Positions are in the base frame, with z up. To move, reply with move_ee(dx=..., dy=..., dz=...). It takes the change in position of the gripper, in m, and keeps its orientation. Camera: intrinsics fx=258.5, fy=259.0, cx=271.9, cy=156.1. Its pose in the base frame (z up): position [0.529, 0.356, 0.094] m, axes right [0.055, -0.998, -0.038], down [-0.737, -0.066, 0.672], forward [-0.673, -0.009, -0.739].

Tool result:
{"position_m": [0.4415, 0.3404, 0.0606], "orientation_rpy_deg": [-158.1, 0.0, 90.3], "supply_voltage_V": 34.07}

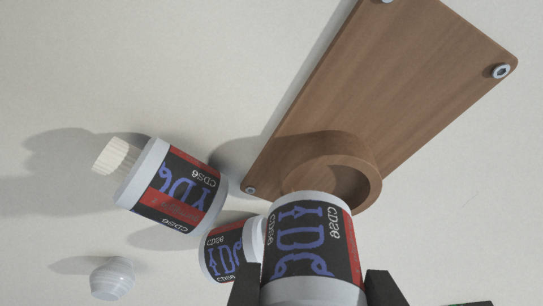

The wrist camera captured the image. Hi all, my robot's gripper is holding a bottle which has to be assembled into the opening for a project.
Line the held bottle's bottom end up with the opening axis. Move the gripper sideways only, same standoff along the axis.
move_ee(dx=0.0003, dy=-0.0102, dz=0.0000)
